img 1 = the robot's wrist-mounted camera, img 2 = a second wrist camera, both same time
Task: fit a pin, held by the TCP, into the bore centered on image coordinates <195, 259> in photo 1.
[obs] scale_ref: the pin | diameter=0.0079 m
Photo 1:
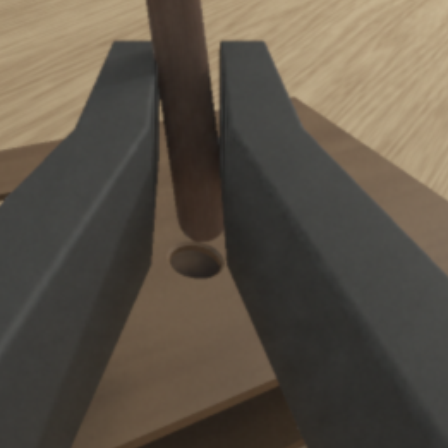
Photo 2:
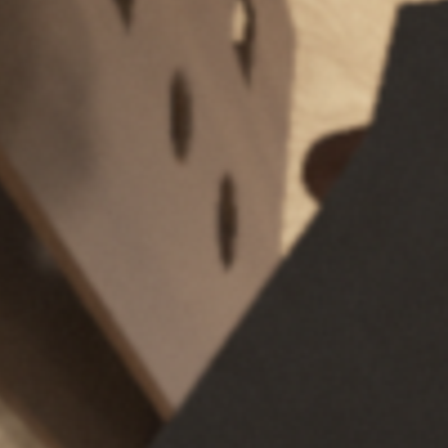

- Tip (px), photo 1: (205, 236)
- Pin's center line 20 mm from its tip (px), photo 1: (189, 120)
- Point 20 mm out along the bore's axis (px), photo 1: (209, 157)
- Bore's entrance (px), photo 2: (181, 114)
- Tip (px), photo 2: (302, 180)
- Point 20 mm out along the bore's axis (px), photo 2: (379, 111)
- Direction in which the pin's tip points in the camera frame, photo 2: [-0.96, 0.22, 0.18]
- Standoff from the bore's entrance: 14.1 mm
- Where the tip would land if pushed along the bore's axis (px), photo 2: (152, 182)
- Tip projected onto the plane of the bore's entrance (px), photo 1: (194, 313)
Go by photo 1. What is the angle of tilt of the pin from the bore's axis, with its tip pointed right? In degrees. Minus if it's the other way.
+14
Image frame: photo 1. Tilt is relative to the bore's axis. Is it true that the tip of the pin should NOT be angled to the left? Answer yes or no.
no
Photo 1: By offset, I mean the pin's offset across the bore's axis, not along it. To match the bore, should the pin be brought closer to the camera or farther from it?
Farther
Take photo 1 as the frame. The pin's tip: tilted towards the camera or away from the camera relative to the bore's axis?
Away
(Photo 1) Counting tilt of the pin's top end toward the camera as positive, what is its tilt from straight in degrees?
2°
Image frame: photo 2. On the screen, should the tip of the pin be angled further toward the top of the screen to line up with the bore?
Yes
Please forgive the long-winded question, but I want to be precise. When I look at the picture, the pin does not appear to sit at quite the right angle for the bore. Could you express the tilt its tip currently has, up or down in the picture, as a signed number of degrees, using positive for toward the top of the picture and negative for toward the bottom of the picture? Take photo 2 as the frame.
-12°
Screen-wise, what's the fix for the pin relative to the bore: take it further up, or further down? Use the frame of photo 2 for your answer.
Take it further up on the screen.
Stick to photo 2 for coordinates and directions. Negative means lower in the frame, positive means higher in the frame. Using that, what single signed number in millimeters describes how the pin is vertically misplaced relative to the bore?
-6.6 mm
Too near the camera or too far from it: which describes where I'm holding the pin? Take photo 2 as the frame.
Too near the camera.
